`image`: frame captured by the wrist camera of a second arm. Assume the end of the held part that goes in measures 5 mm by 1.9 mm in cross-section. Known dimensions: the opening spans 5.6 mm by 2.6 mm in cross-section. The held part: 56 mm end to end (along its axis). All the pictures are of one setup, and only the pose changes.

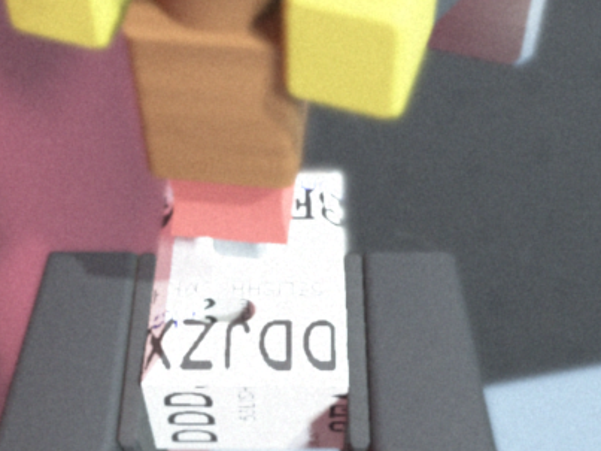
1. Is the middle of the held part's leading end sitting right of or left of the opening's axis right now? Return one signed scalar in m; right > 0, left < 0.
0.0018
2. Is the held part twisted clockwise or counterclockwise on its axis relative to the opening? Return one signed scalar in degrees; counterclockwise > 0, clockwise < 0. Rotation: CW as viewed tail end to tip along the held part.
-6
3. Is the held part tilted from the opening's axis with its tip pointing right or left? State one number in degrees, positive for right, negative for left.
0
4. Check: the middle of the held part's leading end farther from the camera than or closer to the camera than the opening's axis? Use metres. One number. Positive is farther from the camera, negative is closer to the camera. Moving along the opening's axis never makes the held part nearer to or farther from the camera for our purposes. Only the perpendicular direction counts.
-0.0003
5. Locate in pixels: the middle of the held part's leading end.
[240, 249]
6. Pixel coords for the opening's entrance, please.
[225, 308]
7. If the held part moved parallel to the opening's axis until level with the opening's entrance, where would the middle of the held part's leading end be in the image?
[244, 308]

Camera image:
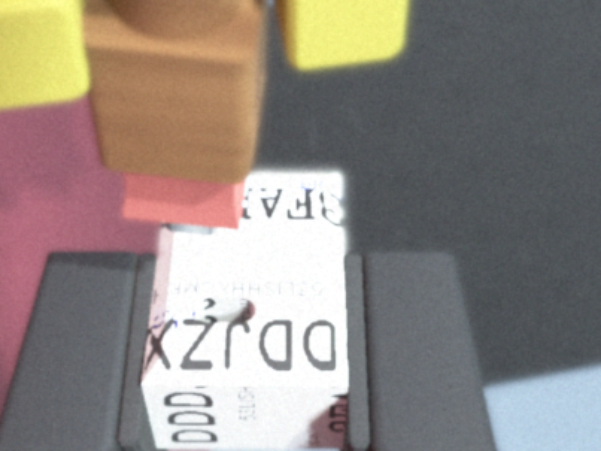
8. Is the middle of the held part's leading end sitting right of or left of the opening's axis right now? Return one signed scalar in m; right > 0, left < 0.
-0.0022
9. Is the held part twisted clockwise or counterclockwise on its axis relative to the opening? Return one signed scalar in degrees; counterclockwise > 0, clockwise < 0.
-5
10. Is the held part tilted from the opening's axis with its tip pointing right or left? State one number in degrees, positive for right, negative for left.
-2
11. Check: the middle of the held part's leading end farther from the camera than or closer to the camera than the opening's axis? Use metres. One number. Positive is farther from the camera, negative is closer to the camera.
0.0022
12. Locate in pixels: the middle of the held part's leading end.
[191, 224]
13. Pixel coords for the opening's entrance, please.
[225, 308]
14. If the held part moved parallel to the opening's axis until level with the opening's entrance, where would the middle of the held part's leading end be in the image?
[200, 290]

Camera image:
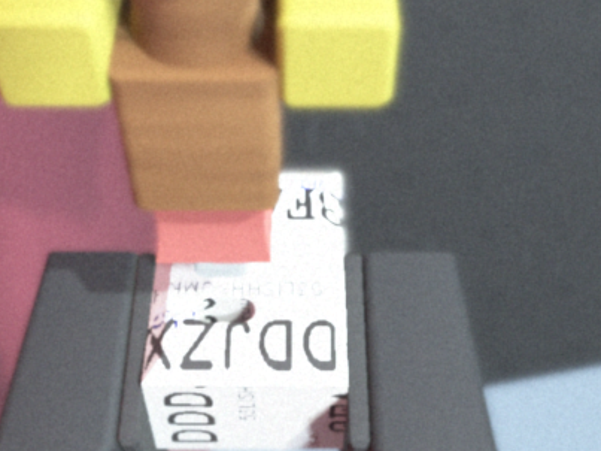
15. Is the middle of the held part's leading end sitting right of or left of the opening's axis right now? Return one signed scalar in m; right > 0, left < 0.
0.0000
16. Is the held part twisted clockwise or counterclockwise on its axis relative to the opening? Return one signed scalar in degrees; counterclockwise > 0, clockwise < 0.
0
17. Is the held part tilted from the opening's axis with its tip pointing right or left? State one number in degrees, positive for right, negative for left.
0
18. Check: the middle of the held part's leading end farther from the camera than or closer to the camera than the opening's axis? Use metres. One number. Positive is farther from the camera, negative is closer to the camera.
0.0000
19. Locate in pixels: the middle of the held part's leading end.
[221, 269]
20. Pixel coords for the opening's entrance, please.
[225, 308]
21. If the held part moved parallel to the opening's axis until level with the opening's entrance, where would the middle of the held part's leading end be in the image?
[225, 308]

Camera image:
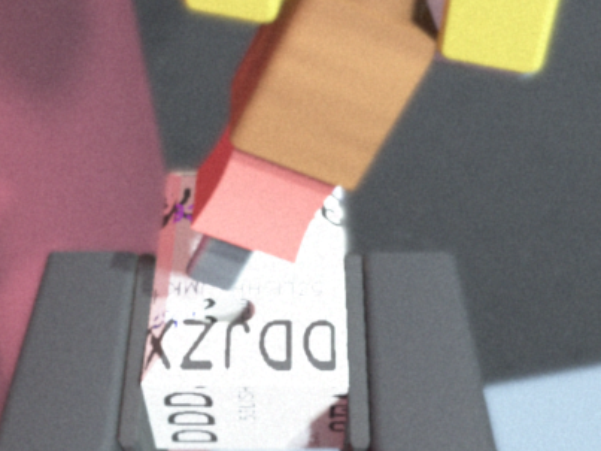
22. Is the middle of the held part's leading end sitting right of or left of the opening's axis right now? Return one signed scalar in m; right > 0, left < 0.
-0.0011
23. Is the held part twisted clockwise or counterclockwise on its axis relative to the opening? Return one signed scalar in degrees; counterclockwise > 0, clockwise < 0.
-2
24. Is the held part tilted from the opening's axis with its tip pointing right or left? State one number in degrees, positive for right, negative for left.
-28
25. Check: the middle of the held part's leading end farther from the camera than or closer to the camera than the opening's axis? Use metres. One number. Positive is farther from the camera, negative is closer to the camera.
-0.0010
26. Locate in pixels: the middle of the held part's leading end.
[210, 279]
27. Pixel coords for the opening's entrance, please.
[225, 308]
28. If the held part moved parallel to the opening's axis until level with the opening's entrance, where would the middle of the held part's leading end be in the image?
[214, 319]

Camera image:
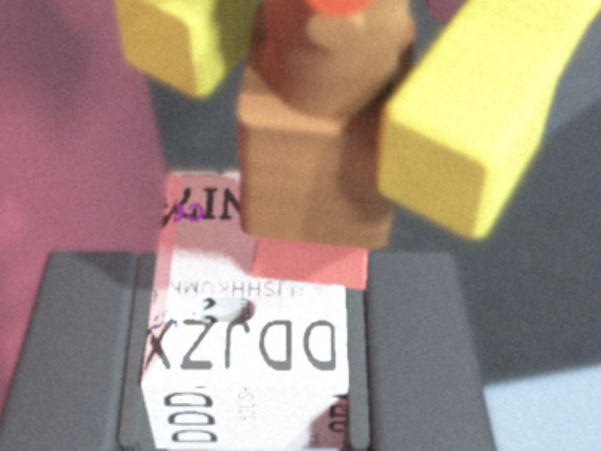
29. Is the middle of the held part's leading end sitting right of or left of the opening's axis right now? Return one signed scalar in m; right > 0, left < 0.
0.0077
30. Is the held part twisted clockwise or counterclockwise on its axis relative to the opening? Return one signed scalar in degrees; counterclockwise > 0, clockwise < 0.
-5
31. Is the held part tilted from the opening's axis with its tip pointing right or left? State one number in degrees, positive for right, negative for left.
-2
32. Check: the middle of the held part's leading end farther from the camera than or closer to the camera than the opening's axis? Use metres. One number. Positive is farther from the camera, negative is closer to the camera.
-0.0009
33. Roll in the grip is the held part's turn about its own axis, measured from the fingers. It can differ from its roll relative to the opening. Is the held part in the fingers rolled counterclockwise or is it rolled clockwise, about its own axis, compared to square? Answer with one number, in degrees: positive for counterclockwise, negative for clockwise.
27
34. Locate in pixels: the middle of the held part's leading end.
[307, 279]
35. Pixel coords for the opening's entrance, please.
[225, 308]
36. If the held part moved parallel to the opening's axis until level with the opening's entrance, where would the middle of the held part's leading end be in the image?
[306, 312]

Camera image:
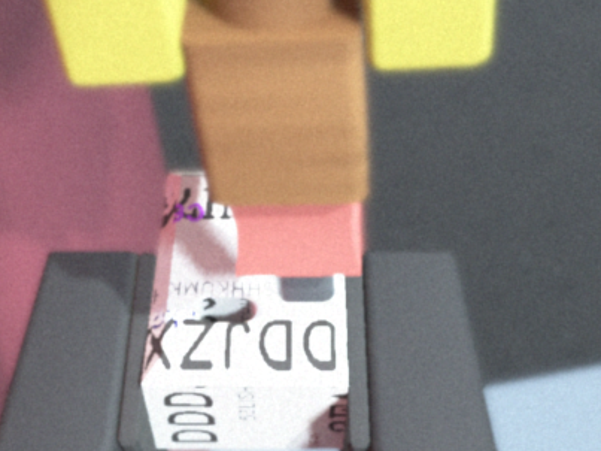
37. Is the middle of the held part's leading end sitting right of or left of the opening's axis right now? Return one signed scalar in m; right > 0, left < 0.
0.0072
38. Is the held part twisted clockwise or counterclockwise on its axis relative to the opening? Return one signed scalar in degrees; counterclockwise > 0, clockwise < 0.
-2
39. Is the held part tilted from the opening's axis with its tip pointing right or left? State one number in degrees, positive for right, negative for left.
4
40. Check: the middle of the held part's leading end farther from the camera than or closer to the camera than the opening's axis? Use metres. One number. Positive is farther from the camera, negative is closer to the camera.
-0.0055
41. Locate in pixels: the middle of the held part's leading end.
[306, 293]
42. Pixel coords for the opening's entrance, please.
[225, 308]
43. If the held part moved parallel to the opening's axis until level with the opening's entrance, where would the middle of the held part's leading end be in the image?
[305, 359]
